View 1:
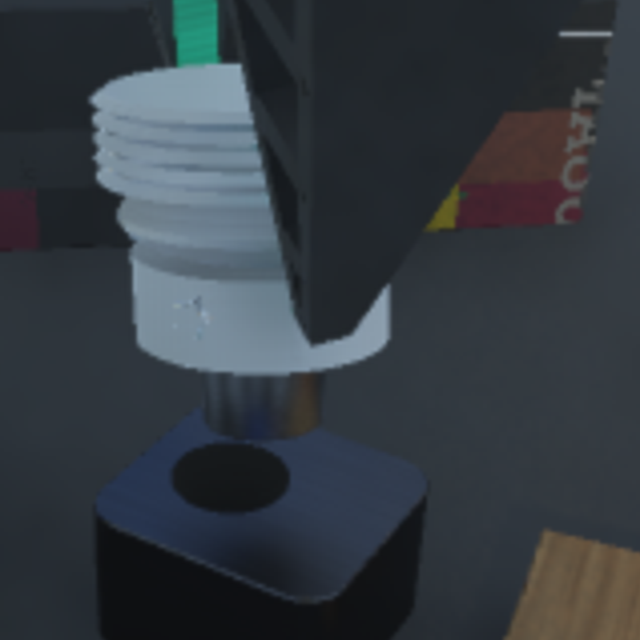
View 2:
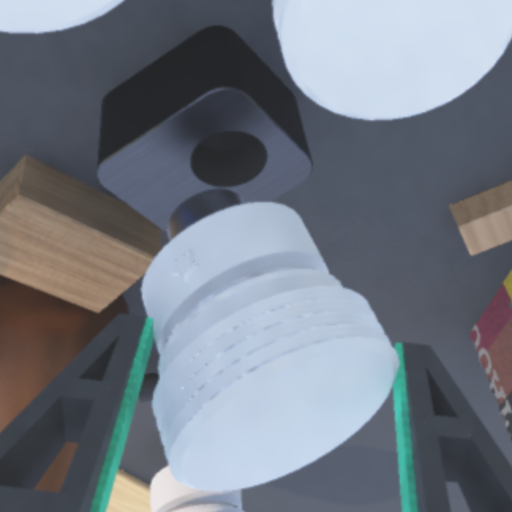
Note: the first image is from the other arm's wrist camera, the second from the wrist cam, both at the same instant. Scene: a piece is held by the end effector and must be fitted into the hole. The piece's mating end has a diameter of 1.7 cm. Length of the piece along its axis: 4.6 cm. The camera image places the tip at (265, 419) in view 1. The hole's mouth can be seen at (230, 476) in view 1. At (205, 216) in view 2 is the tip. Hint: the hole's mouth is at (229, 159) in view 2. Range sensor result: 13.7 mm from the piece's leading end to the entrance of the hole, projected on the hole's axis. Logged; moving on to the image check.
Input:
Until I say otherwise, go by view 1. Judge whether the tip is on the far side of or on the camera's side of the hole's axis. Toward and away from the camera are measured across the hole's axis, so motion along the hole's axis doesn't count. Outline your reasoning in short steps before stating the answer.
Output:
View 1: tip at (265, 419), hole at (230, 476)
View 2: tip at (205, 216), hole at (229, 159)
Let g be the gap along the axis, d the offset away from view 1's camera, and s the offset to the right in view 1
s ≈ 4.6 mm
In view 1 it looks 8.0 mm out along the axis: 0.8 g + 0.61 d - 0.01 s = 8.0
In view 2 it looks -6.3 mm across the axis (right is positive): 0.88 d - 0.47 s = -6.3
Solving: g = 13.6 mm, d = -4.7 mm
Answer: camera's side

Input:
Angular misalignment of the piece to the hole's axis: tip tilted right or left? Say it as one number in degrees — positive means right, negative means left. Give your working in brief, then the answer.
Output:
Tip at (265, 419)
30 mm back along its center line: (257, 206)
If it were straight, that would be at (272, 226)
The difference has a component of 15.0 px left
At about 7.81 px/mm, that's 15.0 / 7.81 = 1.9 mm
Its back end leans asin(1.9 / 30) = 4° that way, so its tip points right
Answer: 4

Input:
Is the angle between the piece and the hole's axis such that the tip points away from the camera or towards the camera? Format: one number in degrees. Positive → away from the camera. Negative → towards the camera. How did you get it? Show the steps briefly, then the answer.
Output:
Tip at (265, 419)
30 mm back along its center line: (257, 206)
If it were straight, that would be at (272, 226)
The difference has a component of 25.5 px away from the camera
At about 3.61 px/mm, that's 25.5 / 3.61 = 7.1 mm
Its back end leans asin(7.1 / 30) = 14° that way, so its tip points towards the camera
Answer: -14

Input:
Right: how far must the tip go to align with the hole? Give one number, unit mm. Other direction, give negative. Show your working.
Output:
Tip at (265, 419), hole at (230, 476)
Gap along the axis ≈ 13.7 mm
Pushed straight in, it lands at (261, 497)
Its miss has a component of 32.0 px right
Scale that way ≈ 7.0 px/mm
Offset = 32.0 / 7.0 = 4.6 mm
Answer: -4.6

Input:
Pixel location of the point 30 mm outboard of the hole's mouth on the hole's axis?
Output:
(235, 298)

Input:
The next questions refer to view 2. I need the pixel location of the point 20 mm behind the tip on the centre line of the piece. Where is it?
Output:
(238, 295)

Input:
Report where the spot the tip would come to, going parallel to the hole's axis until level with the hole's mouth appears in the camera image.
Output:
(201, 169)

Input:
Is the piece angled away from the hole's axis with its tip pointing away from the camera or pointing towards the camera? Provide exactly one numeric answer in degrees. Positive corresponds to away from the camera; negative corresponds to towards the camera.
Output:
-3
